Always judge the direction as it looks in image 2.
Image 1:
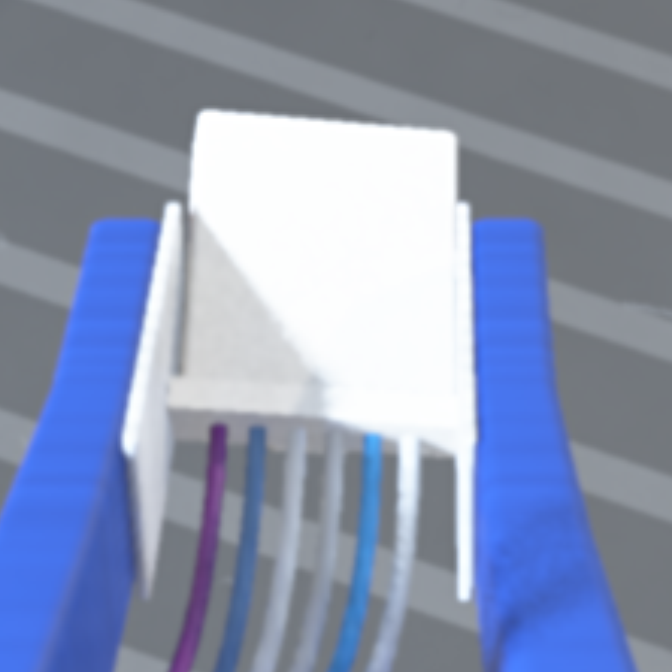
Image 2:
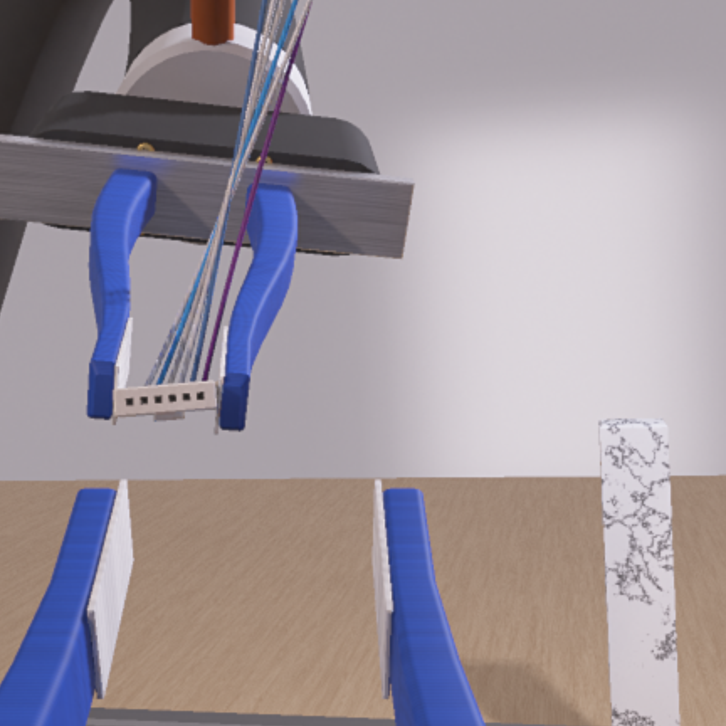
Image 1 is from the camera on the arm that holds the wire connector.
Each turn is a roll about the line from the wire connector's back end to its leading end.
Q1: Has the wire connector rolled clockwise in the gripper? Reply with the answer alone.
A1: no
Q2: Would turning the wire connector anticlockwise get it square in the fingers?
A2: no
